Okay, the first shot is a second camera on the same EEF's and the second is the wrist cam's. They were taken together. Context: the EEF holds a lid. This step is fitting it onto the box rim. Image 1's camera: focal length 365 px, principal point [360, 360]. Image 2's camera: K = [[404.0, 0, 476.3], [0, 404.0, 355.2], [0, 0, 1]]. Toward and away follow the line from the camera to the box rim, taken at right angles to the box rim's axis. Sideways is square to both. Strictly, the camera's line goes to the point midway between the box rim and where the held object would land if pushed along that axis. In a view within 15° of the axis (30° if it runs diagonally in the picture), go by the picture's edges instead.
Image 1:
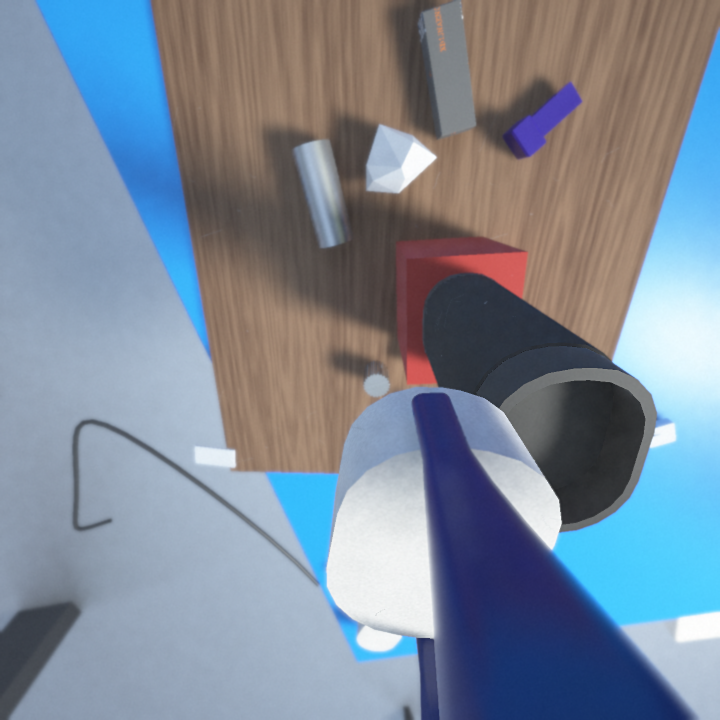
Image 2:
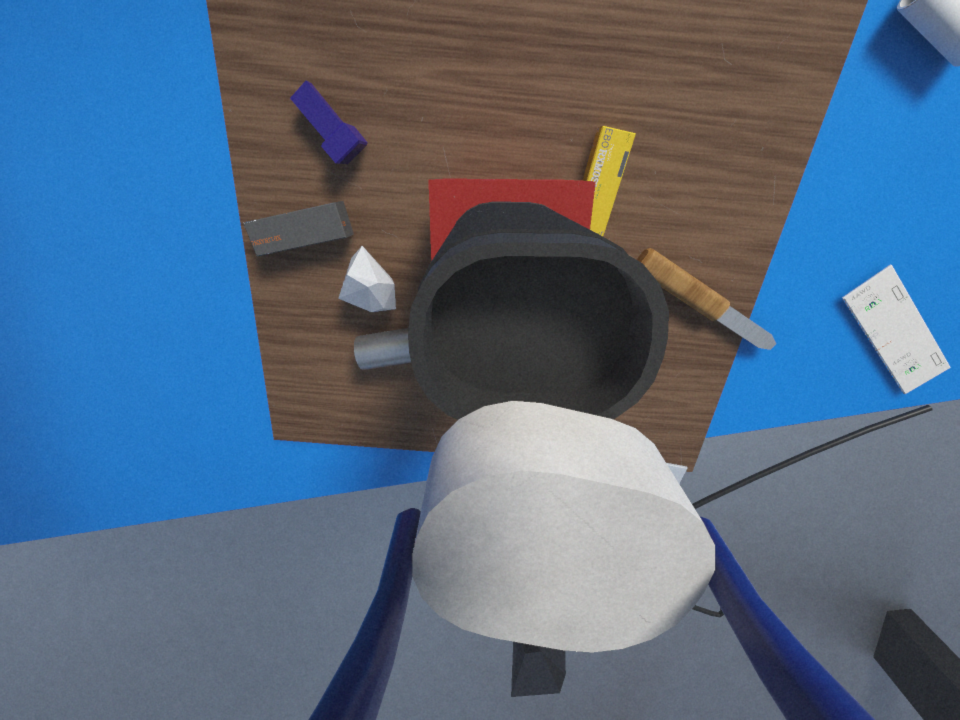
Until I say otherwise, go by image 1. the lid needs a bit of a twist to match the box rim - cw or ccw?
ccw

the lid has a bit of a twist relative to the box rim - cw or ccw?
cw

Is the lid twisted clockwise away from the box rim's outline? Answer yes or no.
Yes

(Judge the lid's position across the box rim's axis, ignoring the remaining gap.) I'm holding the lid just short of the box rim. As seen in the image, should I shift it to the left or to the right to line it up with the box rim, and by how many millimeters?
To the right, 33 mm

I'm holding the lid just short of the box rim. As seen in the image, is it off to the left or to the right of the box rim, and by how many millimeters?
To the left, 33 mm

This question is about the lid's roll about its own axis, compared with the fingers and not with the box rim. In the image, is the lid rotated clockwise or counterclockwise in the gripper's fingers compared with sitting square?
clockwise
